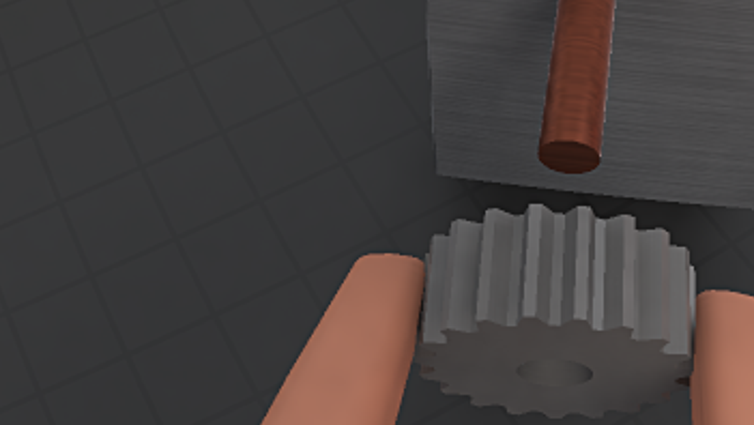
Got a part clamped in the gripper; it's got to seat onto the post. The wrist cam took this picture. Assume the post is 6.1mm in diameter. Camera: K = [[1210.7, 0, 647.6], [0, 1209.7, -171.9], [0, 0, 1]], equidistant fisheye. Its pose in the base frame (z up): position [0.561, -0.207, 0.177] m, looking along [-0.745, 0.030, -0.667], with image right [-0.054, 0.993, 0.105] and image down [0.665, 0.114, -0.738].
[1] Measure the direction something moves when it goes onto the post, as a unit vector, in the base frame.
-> [-1.00, 0.00, 0.00]
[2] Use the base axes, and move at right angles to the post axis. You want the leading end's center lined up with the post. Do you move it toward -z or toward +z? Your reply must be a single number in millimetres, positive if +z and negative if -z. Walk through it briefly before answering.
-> Move to the right ≈ -0.3 mm, along [0.00, 1.00, 0.00]
Move further from the camera ≈ -3.3 mm, along [0.00, 0.00, -1.00]
z: -0.3 × 0.0 + -3.3 × -1.0 = 3.3 mm
So: +3.3
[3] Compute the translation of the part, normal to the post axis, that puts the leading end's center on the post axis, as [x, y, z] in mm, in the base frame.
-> [0.0, -0.3, 3.3]
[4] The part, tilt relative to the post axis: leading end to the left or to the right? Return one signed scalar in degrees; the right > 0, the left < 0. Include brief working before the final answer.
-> Leading end at (559, 269)
10 mm back along its center line: (555, 366)
If it were straight, that would be at (548, 365)
The difference has a component of 6.1 px to the right
At about 11.29 px/mm, that's 6.1 / 11.29 = 0.5 mm
Its tail end leans asin(0.5 / 10) = 3° that way, so its leading end points to the left
So: -3
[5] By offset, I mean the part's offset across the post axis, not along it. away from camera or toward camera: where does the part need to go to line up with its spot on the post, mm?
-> toward camera, 3.3 mm
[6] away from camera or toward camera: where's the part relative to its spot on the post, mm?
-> away from camera, 3.3 mm
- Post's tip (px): (568, 157)
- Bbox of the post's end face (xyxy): [537, 140, 600, 174]
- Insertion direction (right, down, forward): [0.05, -0.67, 0.74]
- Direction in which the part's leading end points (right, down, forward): [0.00, -0.68, 0.74]
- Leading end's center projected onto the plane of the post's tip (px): (569, 175)
